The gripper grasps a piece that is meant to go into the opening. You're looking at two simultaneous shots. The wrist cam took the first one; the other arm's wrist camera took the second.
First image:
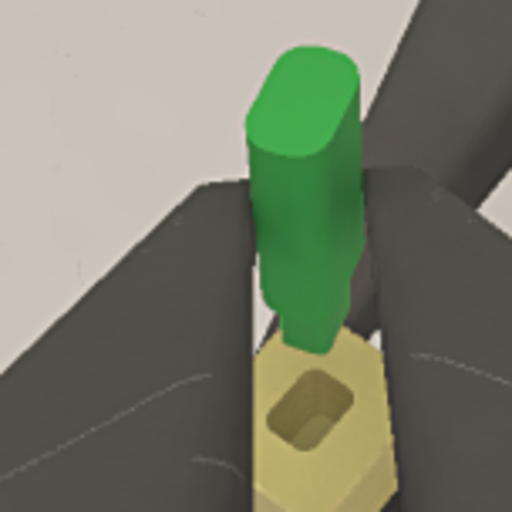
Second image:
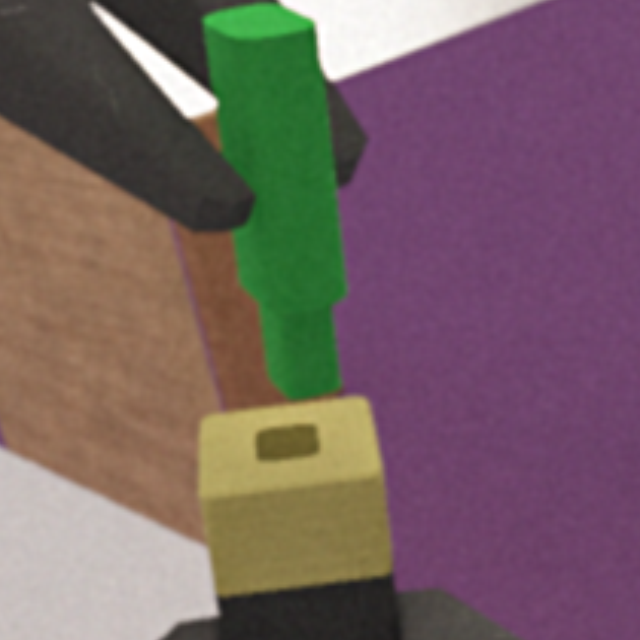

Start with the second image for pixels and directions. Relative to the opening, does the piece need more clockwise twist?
Yes.

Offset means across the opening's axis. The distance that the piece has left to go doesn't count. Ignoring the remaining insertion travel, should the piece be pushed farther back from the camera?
Yes.

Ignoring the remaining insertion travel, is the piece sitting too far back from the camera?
No.

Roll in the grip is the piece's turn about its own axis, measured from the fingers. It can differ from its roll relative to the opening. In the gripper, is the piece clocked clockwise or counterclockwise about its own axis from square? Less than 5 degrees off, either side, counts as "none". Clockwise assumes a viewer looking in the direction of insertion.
Clockwise

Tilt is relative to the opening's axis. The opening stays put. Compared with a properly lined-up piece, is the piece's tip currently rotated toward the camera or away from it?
The tip is rotated 2° away from the camera.

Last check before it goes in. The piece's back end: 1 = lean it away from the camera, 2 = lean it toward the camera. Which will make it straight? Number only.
1

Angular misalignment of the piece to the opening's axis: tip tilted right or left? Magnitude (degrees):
0 degrees

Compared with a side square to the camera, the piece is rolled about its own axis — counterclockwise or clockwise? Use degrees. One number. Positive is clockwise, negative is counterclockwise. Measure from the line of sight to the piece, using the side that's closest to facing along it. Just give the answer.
-18
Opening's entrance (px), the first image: [310, 409]
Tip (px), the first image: [316, 322]
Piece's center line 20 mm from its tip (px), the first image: [308, 193]
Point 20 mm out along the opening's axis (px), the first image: [296, 296]
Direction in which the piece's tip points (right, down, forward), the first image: [0.02, 0.71, 0.70]
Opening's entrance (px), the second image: [287, 442]
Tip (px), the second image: [304, 383]
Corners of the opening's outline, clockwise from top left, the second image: [254, 429], [316, 421], [321, 455], [255, 463]
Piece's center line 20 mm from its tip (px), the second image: [278, 170]
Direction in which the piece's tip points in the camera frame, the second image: [0.10, 0.90, 0.42]
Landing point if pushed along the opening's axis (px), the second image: [314, 458]
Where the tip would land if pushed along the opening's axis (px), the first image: [320, 363]

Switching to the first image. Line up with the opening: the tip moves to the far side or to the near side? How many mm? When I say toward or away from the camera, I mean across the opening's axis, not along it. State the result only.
4.9 mm to the near side

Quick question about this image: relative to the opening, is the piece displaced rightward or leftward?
It's displaced rightward.

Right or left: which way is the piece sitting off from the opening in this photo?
right
